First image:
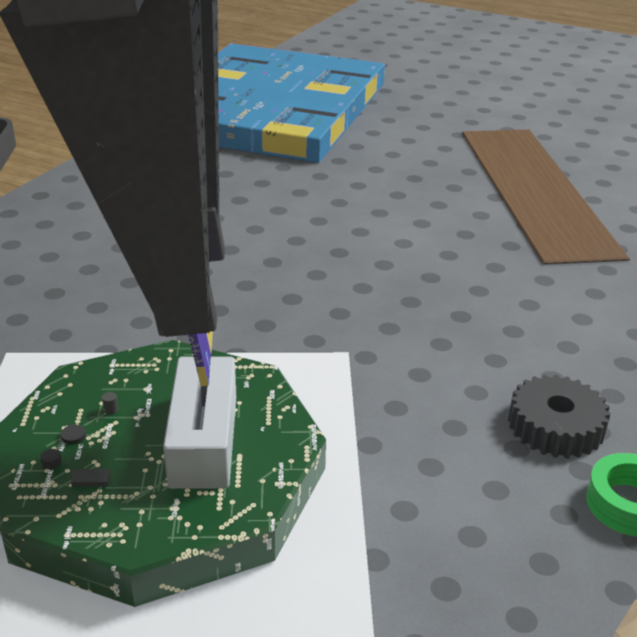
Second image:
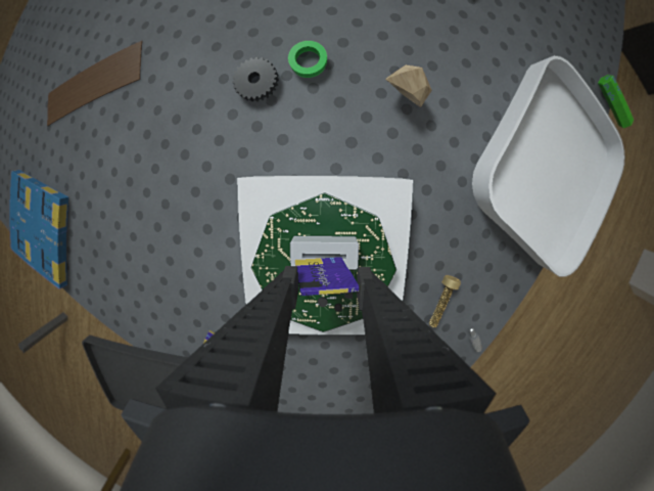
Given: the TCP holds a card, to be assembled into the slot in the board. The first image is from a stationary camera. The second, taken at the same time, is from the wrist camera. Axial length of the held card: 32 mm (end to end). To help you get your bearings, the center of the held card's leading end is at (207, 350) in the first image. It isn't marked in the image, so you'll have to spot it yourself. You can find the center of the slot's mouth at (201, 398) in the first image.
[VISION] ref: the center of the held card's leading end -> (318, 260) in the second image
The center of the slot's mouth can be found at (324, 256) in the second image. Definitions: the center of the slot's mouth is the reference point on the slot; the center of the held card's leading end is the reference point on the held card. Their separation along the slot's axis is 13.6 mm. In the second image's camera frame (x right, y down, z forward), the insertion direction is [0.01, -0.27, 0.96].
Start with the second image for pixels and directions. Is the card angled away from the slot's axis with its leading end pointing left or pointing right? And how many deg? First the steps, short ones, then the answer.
Leading end at (318, 260)
30 mm back along its center line: (329, 289)
If it were straight, that would be at (315, 283)
The difference has a component of 14.4 px right
At about 2.46 px/mm, that's 14.4 / 2.46 = 5.9 mm
Its tail end leans asin(5.9 / 30) = 11° that way, so its leading end points left
So: 11 degrees left
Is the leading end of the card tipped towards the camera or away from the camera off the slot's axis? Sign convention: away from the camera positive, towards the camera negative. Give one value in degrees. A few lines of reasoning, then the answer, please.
Leading end at (318, 260)
30 mm back along its center line: (329, 289)
If it were straight, that would be at (315, 283)
The difference has a component of 5.1 px away from the camera
At about 2.24 px/mm, that's 5.1 / 2.24 = 2.3 mm
Its tail end leans asin(2.3 / 30) = 4° that way, so its leading end points towards the camera
So: -4
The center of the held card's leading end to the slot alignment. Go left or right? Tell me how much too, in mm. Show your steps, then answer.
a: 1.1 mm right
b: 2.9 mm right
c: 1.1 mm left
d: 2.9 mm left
Leading end at (318, 260), slot at (324, 256)
Gap along the axis ≈ 13.6 mm
Pushed straight in, it lands at (319, 252)
Its miss has a component of 5.3 px left
Scale that way ≈ 1.81 px/mm
Offset = 5.3 / 1.81 = 2.9 mm
So: b
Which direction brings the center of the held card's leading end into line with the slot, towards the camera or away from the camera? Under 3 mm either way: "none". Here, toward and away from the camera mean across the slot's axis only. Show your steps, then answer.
The second image: leading end at (318, 260), slot at (324, 256)
The first image: leading end at (207, 350), slot at (201, 398)
Let g be the gap along the axis, d the offset away from the second image's camera, and s the offset to the right in the second image
s ≈ -2.9 mm
In the second image it looks 2.2 mm out along the axis: 0.3 g + 0.95 d + 0.03 s = 2.2
In the first image it looks 12.1 mm out along the axis: 0.78 g + 0.12 d - 0.62 s = 12.1
Solving: g = 13.5 mm, d = -1.9 mm
So: none
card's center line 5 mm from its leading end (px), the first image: (204, 337)
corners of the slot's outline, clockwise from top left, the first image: (199, 370), (209, 370), (202, 430), (191, 430)
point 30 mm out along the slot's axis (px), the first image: (194, 302)
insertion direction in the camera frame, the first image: [-0.02, 0.83, 0.56]
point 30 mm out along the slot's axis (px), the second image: (323, 276)
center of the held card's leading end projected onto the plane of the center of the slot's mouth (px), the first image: (210, 392)
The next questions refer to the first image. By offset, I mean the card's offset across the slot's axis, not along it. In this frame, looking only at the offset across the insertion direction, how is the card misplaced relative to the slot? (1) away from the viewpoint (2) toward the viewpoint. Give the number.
1
